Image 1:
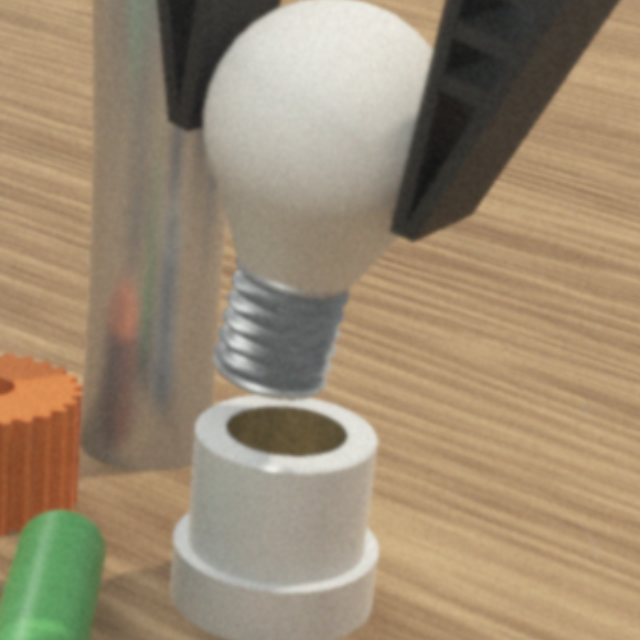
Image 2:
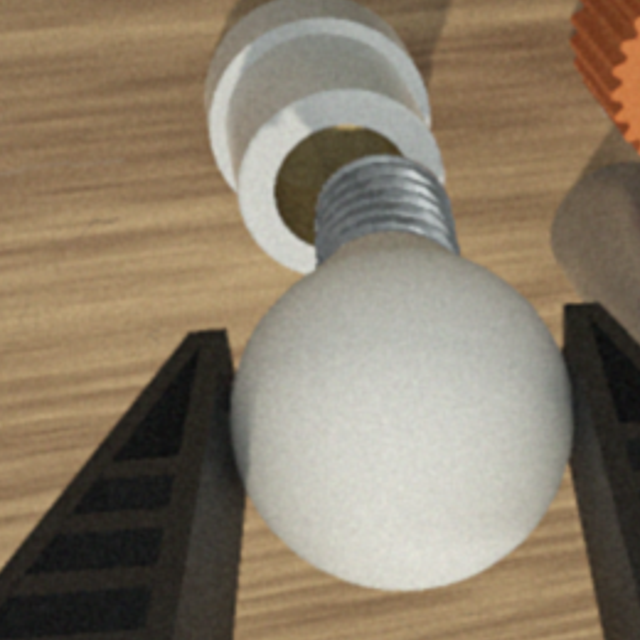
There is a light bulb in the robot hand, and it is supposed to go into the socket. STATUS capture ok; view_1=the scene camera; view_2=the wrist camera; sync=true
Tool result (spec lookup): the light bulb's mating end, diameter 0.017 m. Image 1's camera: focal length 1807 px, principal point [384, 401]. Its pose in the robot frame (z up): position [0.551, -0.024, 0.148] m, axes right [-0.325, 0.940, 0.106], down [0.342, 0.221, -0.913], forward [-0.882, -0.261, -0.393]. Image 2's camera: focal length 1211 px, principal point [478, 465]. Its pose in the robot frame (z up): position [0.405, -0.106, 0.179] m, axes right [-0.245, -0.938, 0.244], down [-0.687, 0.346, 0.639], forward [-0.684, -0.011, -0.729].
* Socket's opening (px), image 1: [287, 430]
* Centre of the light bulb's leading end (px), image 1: [268, 374]
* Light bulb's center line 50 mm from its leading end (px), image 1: [353, 38]
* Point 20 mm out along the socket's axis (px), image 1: [299, 300]
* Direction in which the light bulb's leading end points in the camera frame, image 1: [-0.25, 0.88, 0.41]
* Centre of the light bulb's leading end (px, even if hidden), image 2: [383, 212]
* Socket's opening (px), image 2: [343, 190]
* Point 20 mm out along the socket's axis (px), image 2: [372, 273]
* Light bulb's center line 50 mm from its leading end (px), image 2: [412, 509]
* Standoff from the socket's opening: 0.77 cm
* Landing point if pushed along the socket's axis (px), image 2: [371, 182]
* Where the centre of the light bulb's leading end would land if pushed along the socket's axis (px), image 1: [264, 423]
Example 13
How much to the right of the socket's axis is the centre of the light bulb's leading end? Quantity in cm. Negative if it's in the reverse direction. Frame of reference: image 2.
0.37
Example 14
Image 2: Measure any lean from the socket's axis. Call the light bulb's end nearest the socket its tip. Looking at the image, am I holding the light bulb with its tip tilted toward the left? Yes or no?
No
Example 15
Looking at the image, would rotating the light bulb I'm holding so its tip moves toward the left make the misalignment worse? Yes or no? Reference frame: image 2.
No
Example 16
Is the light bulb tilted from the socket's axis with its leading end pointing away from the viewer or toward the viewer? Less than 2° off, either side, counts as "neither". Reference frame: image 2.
neither
